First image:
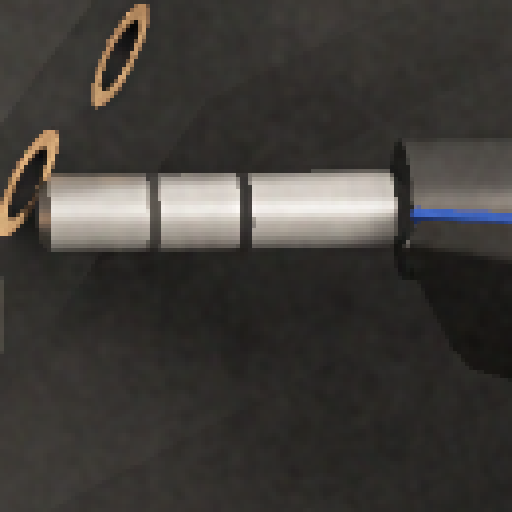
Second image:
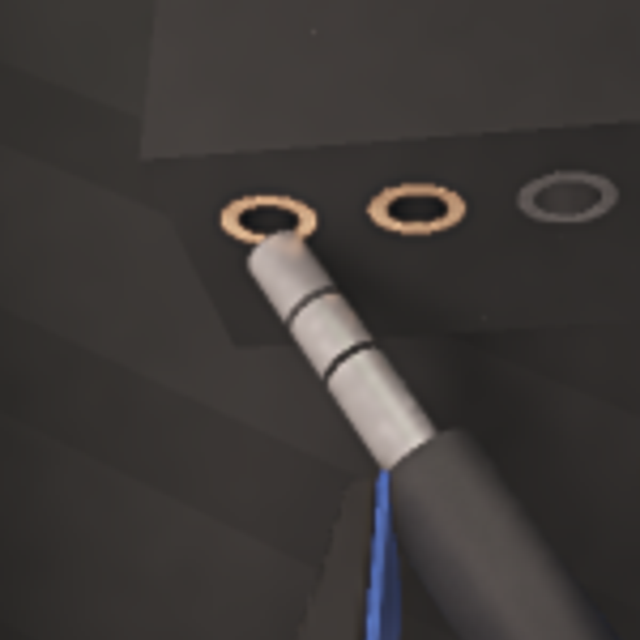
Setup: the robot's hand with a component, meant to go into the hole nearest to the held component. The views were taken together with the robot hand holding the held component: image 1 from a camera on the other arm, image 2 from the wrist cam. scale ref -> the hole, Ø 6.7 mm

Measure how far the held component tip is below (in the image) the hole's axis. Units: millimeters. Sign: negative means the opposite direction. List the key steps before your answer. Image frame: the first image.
Tip at (38, 214), hole at (27, 182)
Gap along the axis ≈ 1.3 mm
Pushed straight in, it lands at (24, 207)
Its miss has a component of 23.4 px down in the image
Scale that way ≈ 11.94 px/mm
Offset = 23.4 / 11.94 = 2.0 mm
So: 2.0
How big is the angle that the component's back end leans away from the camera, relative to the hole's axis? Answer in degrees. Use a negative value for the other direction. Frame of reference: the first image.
17
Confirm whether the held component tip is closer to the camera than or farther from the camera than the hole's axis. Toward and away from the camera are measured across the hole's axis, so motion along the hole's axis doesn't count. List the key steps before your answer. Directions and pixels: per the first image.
The first image: tip at (38, 214), hole at (27, 182)
The second image: tip at (270, 246), hole at (268, 220)
Let g be the gap along the axis, d the offset away from the first image's camera, and s the offset downward in the first image
s ≈ 2.0 mm
In the first image it looks 2.0 mm out along the axis: 0.96 g + 0.27 d = 2.0
In the second image it looks 0.3 mm across the axis (right is positive): 0.68 d - 0.73 s = 0.3
Solving: g = 1.4 mm, d = 2.6 mm
So: farther
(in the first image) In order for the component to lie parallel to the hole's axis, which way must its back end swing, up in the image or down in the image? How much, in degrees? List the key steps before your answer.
Tip at (38, 214)
30 mm back along its center line: (400, 209)
If it were straight, that would be at (366, 380)
The difference has a component of 172.0 px up in the image
At about 12.31 px/mm, that's 172.0 / 12.31 = 14.0 mm
Its back end leans asin(14.0 / 30) = 28° that way, so its tip points down in the image
So: 28° down
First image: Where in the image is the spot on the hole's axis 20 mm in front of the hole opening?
(243, 291)
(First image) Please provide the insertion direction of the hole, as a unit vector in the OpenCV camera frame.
[-0.83, -0.41, 0.38]
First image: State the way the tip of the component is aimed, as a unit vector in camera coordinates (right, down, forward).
[-1.00, 0.02, 0.08]
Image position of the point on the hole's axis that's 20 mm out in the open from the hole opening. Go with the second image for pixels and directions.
(260, 402)
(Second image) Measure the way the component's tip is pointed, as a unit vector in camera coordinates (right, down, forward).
[-0.55, -0.62, 0.56]
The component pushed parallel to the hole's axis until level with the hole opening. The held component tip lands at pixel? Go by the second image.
(271, 235)
